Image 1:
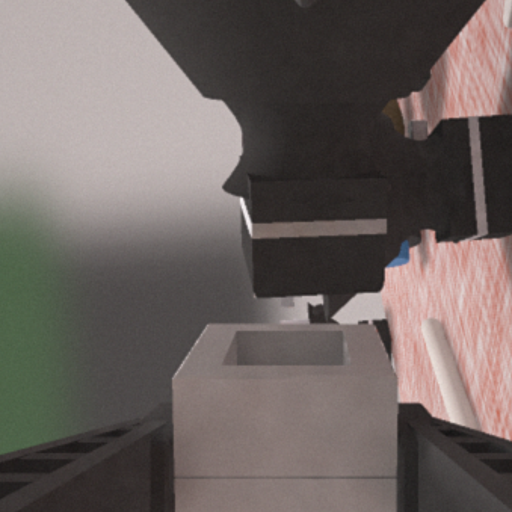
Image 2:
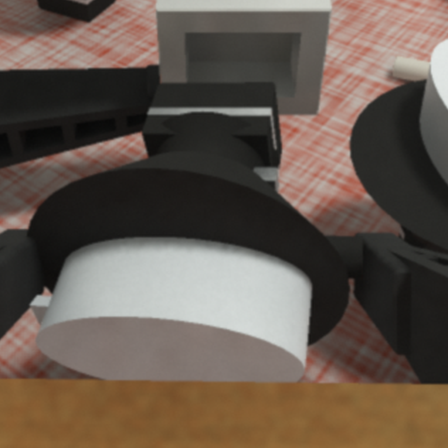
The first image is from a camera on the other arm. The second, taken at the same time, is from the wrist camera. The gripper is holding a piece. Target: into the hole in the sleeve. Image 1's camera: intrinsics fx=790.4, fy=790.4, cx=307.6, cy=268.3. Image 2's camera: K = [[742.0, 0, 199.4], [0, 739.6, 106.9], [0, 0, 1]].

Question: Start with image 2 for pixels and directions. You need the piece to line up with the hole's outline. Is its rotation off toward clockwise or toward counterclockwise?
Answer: It's off toward counterclockwise.

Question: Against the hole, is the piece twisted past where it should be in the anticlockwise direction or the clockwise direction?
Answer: anticlockwise

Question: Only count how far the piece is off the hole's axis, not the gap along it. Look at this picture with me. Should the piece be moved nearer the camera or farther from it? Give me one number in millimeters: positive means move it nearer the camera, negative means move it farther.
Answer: +2.9 mm

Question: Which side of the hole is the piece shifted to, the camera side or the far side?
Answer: The far side, 2.9 mm.

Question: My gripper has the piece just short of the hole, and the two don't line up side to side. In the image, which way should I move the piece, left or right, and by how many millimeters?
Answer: Right, 4.5 mm

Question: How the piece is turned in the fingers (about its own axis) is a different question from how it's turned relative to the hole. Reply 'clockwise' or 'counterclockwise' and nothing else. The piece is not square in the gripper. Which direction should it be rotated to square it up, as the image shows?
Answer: clockwise

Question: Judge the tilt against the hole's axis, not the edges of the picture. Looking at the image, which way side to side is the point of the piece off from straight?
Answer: Right
